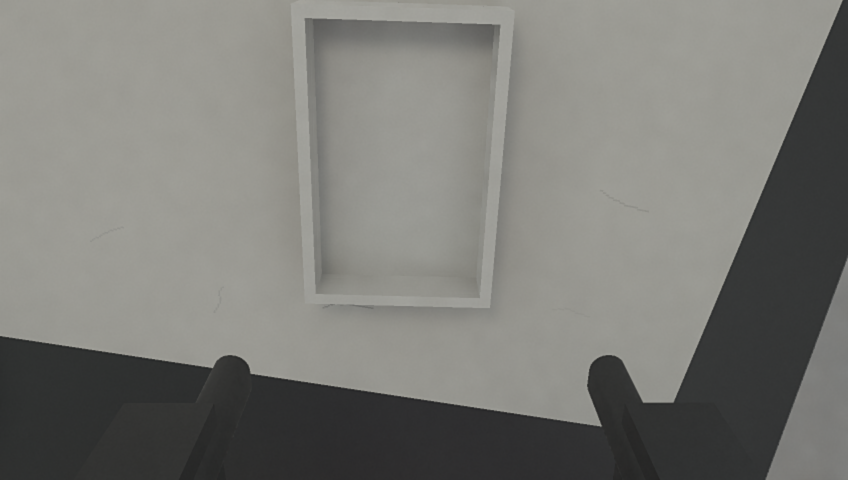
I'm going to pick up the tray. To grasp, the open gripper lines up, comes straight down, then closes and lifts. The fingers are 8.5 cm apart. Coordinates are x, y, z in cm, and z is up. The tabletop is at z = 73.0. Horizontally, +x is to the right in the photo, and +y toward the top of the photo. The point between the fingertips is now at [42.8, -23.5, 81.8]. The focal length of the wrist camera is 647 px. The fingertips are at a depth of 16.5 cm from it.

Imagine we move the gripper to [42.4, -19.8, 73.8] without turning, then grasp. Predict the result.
It's held firmly, and lifts cleanly.

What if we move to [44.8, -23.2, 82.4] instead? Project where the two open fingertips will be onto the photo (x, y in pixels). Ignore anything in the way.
[329, 375] and [676, 375]

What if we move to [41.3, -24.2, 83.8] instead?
[172, 450] and [541, 450]

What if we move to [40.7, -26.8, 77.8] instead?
[231, 384] and [487, 384]

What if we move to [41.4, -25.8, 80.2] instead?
[228, 404] and [520, 404]

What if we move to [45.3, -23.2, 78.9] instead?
[362, 305] and [651, 305]

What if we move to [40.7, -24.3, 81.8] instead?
[176, 399] and [504, 399]

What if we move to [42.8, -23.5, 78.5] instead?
[278, 308] and [560, 308]
